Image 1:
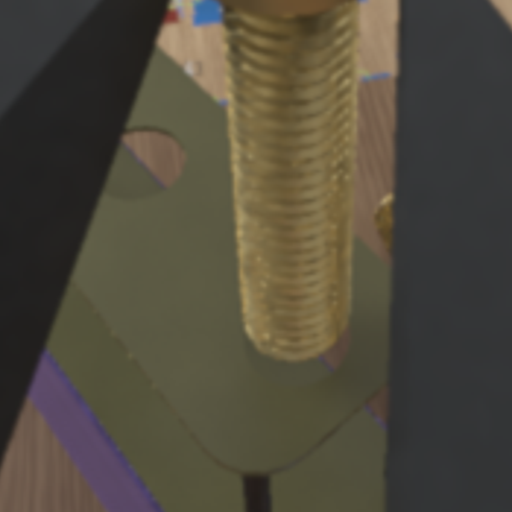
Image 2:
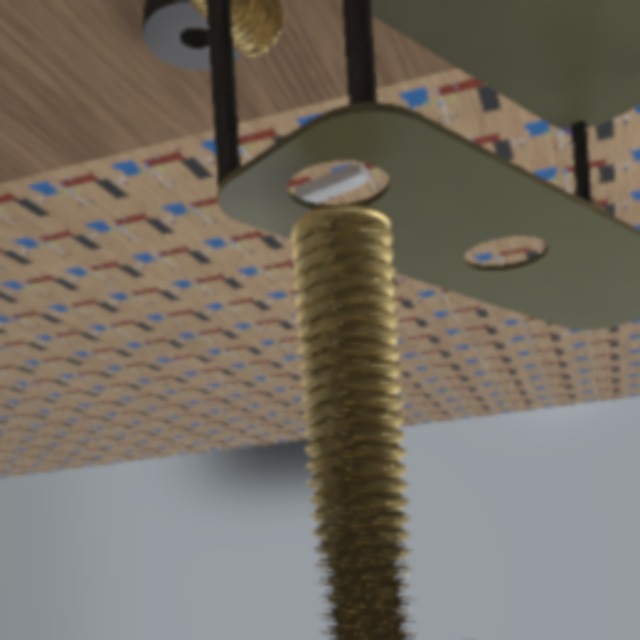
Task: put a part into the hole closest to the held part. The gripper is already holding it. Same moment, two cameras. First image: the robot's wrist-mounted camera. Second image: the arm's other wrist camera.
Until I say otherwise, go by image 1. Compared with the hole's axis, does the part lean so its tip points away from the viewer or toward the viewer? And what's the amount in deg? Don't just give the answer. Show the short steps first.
If it were straight, the part would be seen about 31° from end-on
It's seen about 31° from end-on
Its rear end leans 31 - 31 = 0°
So: 0°
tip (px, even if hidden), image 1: (296, 314)
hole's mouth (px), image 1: (297, 335)
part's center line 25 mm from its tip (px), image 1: (295, 233)
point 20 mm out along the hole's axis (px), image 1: (296, 274)
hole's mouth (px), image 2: (338, 187)
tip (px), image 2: (341, 225)
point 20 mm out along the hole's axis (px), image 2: (345, 289)
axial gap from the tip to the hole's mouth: 7.4 mm
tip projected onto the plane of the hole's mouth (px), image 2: (338, 187)
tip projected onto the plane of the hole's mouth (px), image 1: (297, 335)
